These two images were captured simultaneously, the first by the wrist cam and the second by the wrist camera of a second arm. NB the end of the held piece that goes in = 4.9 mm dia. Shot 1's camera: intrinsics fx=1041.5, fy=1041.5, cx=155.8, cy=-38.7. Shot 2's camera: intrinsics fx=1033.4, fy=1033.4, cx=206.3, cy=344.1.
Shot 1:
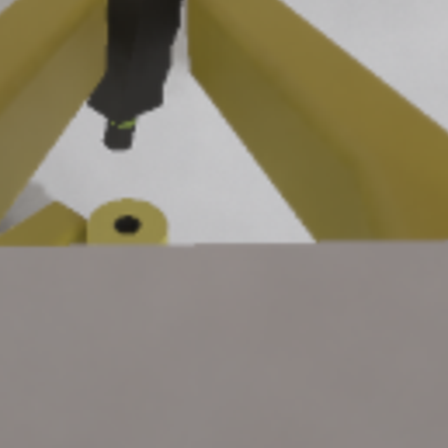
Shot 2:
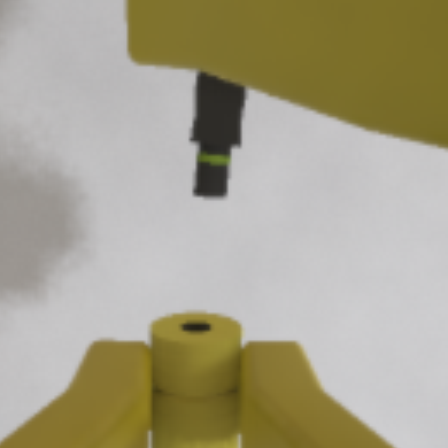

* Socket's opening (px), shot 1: (127, 225)
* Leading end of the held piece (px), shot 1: (117, 143)
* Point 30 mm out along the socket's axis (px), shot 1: (128, 87)
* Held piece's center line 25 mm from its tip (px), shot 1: (143, 13)
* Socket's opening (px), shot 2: (195, 327)
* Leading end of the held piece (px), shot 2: (209, 196)
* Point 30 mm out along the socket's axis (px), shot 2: (196, 136)
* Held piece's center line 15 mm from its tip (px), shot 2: (220, 92)
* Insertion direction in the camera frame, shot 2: [-0.01, 0.94, 0.35]
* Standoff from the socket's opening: 22.0 mm
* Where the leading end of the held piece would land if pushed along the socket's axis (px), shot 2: (208, 337)
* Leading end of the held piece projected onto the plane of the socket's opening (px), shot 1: (117, 243)
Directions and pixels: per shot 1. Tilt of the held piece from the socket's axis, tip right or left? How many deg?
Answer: Left, 10 deg
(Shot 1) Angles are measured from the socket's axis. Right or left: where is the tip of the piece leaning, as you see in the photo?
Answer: left
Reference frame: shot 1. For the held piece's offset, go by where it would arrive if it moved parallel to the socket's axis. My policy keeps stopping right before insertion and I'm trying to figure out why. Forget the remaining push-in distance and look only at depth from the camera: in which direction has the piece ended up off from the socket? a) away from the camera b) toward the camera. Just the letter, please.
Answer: b
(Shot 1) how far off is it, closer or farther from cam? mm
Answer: closer, 4.8 mm
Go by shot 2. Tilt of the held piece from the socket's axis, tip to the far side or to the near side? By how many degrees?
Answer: Near side, 8 deg
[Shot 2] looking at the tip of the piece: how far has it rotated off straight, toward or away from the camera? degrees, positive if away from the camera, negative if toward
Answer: -8°
